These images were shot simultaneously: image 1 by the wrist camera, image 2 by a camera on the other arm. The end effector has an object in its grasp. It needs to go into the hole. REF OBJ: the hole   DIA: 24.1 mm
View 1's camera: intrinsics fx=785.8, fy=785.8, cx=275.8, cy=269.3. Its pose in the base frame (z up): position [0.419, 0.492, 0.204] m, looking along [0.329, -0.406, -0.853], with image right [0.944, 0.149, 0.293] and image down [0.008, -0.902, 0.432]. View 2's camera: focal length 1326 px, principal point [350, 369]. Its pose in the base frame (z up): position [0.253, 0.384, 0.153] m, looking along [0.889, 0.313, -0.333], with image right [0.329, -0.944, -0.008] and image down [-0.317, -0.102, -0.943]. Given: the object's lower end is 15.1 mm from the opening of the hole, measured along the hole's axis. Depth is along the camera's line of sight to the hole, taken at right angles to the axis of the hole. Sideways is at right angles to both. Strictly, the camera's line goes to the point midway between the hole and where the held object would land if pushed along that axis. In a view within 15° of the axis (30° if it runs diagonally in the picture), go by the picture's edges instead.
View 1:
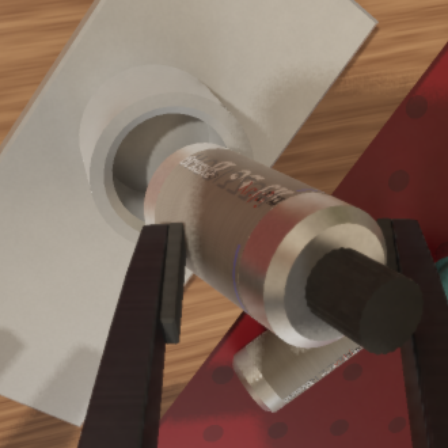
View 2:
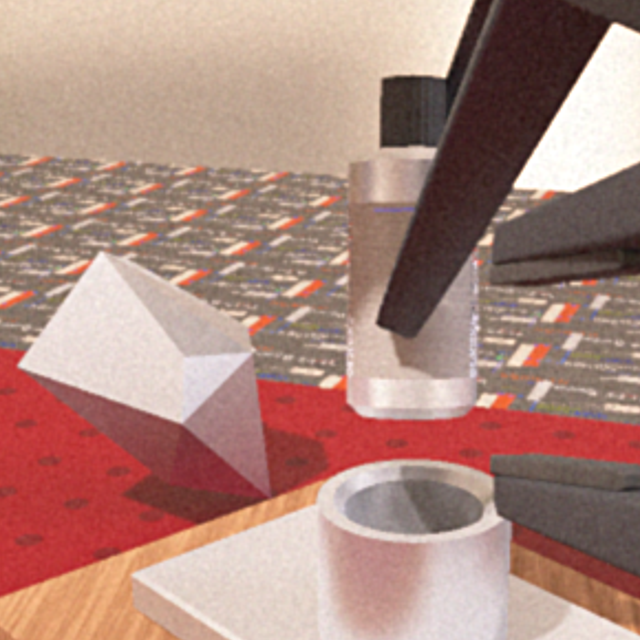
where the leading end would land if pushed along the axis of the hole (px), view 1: [178, 172]
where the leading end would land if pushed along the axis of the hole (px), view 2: [411, 495]
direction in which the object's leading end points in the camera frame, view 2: [0.00, 1.00, 0.06]
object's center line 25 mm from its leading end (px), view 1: [266, 242]
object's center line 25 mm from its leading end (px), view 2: [412, 264]
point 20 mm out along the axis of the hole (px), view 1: [194, 211]
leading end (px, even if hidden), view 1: [194, 198]

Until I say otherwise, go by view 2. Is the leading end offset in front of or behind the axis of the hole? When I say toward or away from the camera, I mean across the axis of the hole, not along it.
behind

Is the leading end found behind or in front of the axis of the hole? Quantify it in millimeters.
1.0 mm behind

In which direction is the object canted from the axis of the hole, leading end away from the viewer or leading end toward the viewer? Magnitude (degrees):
16° toward
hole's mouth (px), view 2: [413, 498]
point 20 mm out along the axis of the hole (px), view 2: [414, 388]
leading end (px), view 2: [412, 413]
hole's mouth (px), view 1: [174, 175]
